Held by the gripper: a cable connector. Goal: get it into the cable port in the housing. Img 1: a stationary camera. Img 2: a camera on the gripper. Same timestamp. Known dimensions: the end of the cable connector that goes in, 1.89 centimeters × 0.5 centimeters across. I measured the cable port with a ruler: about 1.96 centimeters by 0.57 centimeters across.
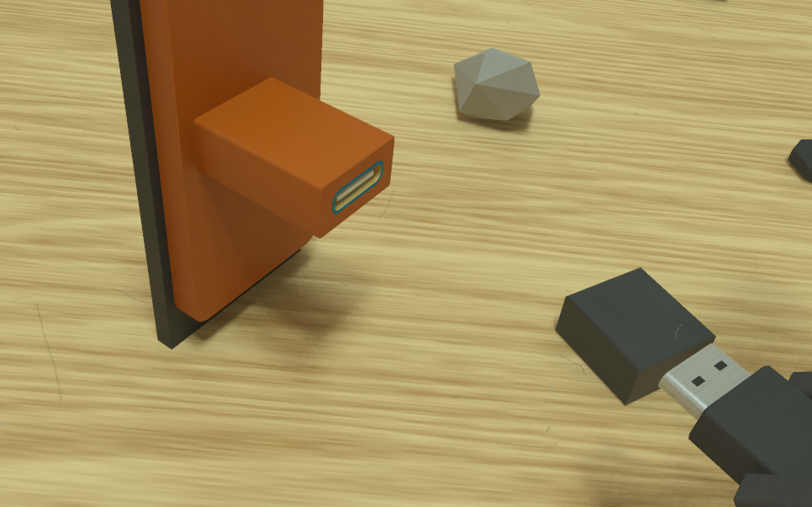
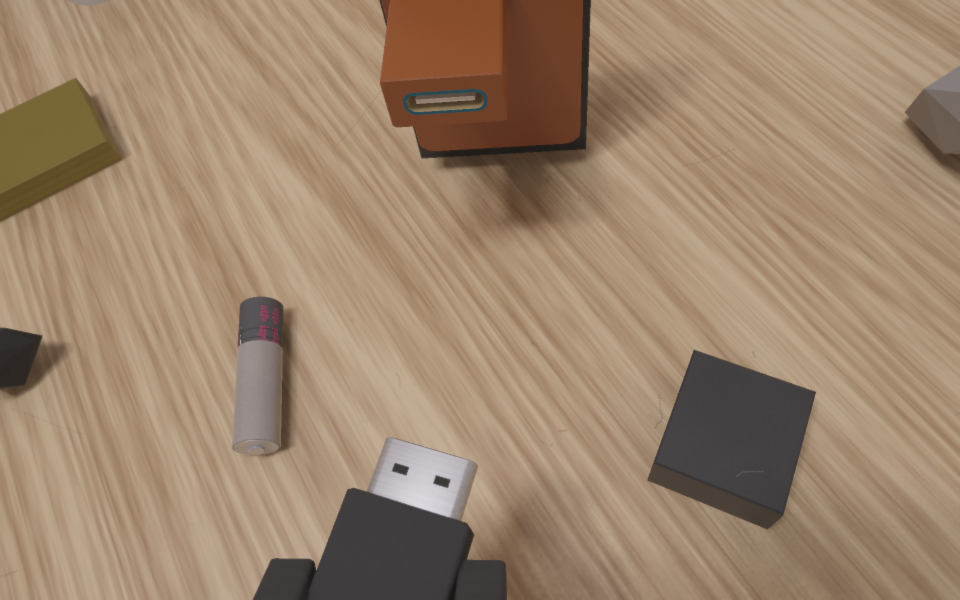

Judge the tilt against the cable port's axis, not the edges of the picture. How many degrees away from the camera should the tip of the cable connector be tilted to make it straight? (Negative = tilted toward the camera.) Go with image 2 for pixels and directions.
5.9°
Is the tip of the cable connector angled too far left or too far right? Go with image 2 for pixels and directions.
Too far right
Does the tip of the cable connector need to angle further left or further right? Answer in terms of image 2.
Further left
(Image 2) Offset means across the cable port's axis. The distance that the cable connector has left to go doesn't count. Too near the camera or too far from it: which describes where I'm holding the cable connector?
Too far from it.
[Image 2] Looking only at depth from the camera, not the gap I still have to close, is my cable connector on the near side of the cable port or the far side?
It's on the far side.
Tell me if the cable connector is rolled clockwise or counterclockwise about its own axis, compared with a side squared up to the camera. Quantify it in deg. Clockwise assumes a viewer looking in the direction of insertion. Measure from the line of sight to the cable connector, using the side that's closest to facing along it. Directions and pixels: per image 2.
counterclockwise, 12.2 degrees
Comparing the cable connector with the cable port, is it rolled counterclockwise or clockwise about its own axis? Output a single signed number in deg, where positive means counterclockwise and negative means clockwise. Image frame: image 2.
-2.2
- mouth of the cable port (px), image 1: x=358, y=186
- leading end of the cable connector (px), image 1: x=685, y=364
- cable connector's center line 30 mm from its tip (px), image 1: x=801, y=462
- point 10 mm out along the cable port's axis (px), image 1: x=390, y=203
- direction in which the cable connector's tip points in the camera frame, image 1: [-0.62, -0.60, 0.51]
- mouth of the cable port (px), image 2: x=445, y=102
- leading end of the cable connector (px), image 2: x=432, y=451
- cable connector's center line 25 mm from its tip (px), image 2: x=387, y=583
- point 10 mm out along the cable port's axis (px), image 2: x=443, y=131
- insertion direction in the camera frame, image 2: [0.02, -0.87, 0.49]
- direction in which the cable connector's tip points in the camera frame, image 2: [0.30, -0.87, 0.40]
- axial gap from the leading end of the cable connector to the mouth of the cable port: 0.0899 m
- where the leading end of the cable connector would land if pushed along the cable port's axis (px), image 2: x=450, y=110
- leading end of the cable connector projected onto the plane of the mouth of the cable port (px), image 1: x=359, y=194
